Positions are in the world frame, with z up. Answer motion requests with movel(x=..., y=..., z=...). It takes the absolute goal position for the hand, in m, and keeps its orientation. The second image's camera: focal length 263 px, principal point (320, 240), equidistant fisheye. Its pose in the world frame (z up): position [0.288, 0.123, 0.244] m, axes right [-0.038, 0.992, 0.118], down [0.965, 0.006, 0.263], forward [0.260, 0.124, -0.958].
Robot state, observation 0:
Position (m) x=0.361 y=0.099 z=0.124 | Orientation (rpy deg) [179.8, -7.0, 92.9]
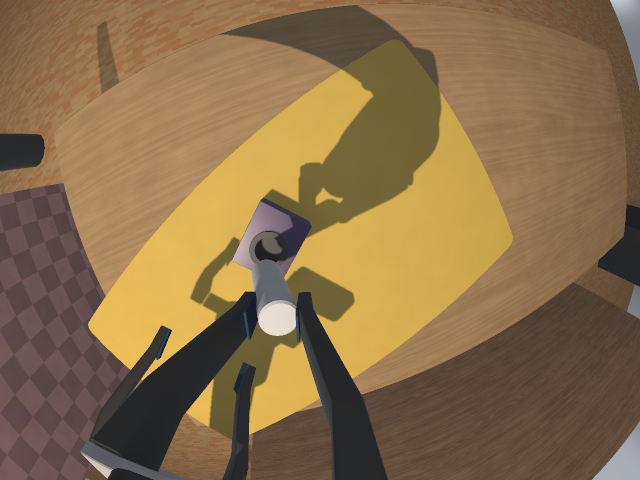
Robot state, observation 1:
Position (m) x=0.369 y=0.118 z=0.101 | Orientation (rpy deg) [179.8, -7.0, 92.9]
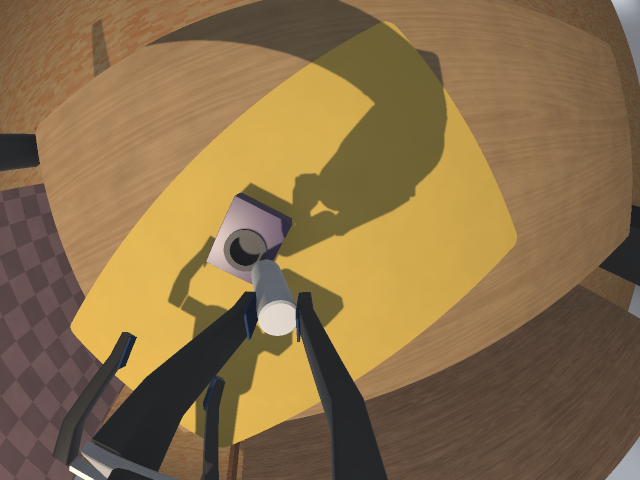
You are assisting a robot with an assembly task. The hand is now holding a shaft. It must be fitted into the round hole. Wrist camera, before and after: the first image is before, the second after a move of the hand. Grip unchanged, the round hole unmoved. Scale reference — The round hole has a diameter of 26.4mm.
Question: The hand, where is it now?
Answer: x=0.369 y=0.118 z=0.101

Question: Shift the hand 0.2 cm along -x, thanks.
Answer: movel(x=0.367, y=0.118, z=0.101)
